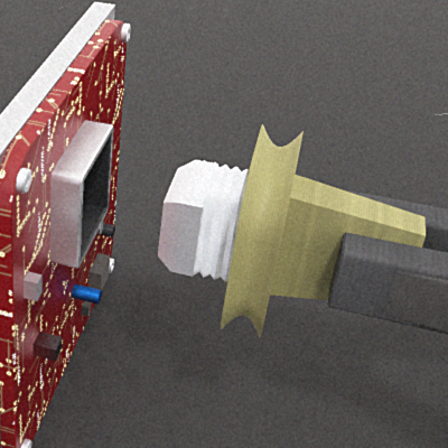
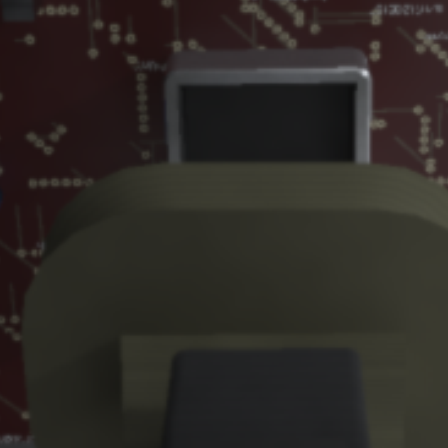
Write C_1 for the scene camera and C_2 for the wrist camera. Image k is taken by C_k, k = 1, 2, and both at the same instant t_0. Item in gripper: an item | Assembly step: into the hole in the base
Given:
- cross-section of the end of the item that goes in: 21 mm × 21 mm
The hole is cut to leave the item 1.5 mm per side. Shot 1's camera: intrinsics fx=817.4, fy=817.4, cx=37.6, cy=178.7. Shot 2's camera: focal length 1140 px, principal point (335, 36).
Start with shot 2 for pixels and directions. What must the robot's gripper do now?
It's lined up and straight, so slide it straight in.
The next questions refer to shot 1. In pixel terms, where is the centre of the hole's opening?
(96, 195)
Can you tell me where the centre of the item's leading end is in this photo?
(167, 211)
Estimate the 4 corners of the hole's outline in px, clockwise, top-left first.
(111, 135), (106, 208), (80, 258), (84, 181)
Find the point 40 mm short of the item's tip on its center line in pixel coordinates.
(329, 245)
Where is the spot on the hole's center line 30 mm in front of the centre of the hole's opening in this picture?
(209, 219)
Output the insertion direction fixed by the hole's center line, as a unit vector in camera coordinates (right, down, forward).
[-0.94, -0.19, 0.29]
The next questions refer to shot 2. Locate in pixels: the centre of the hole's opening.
(268, 163)
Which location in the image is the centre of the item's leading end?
(266, 233)
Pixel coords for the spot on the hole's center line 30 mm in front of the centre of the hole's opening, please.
(268, 281)
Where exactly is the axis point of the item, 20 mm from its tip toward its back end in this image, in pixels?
(265, 328)
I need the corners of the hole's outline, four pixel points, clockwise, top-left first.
(181, 88), (352, 85), (350, 233), (188, 237)
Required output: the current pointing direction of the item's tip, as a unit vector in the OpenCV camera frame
[-0.05, -0.37, 0.93]
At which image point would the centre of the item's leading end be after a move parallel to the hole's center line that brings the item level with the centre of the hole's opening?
(266, 163)
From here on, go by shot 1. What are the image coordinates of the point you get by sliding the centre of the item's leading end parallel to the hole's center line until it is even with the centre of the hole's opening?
(96, 196)
